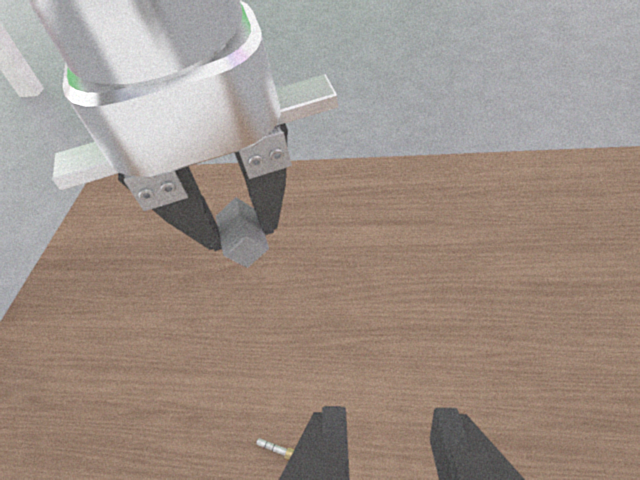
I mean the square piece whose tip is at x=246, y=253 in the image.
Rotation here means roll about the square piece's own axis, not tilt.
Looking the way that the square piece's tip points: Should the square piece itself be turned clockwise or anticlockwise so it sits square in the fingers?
Anticlockwise

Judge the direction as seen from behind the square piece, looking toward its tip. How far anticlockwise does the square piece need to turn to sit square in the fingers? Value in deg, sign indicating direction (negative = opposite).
31

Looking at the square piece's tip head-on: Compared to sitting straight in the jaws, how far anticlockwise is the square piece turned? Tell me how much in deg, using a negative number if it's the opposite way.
31

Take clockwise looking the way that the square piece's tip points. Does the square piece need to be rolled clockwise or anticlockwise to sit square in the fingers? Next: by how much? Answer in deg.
Anticlockwise, 31 degrees
